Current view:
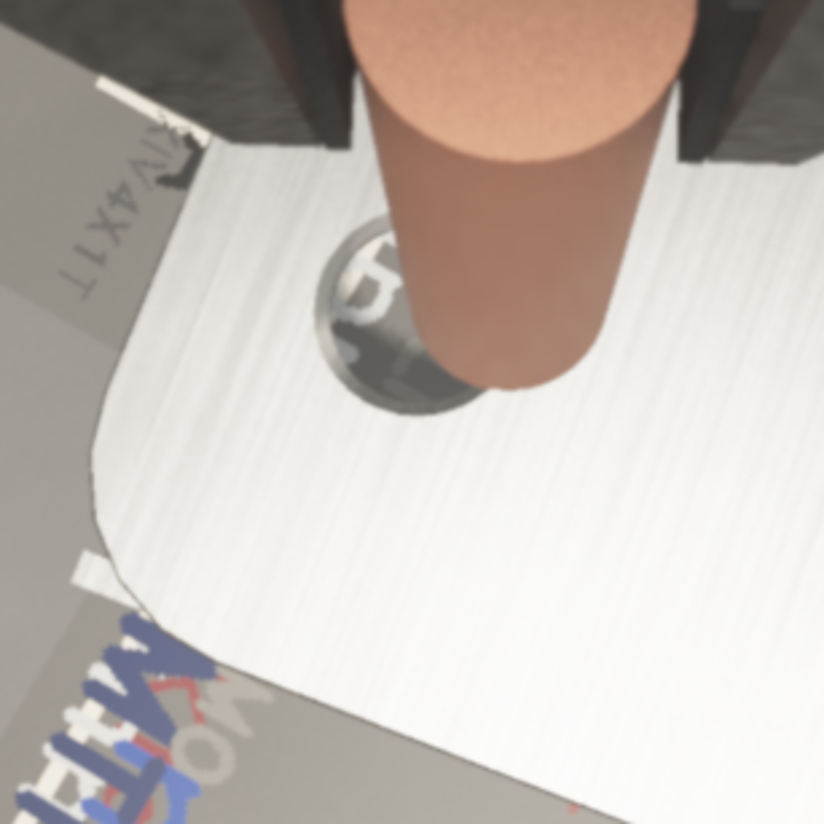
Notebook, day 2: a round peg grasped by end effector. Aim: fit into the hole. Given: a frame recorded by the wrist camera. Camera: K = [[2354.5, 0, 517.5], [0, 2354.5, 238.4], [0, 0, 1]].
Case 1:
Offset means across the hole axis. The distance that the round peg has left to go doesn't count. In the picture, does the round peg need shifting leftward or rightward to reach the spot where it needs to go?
It needs shifting leftward.
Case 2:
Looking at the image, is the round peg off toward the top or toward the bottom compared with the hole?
It's off toward the bottom of the image.
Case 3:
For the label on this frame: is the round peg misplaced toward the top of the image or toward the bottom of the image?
Bottom
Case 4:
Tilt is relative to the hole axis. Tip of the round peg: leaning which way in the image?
Left
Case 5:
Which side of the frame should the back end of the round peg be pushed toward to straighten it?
Left
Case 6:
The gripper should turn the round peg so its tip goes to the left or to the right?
So the tip goes to the right.
